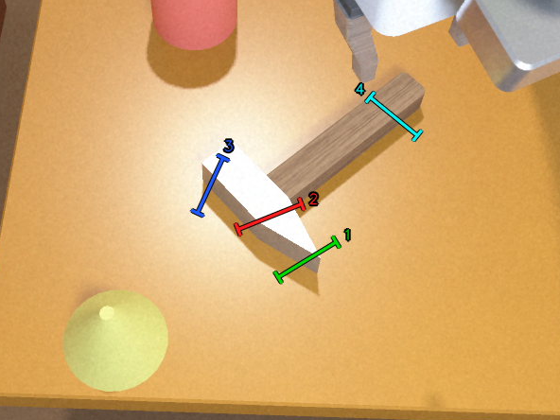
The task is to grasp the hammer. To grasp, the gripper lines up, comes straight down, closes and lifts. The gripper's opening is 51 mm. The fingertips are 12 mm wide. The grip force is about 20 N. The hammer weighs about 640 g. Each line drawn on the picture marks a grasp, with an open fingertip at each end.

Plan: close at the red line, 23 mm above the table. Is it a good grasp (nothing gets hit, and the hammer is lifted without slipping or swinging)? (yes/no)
yes
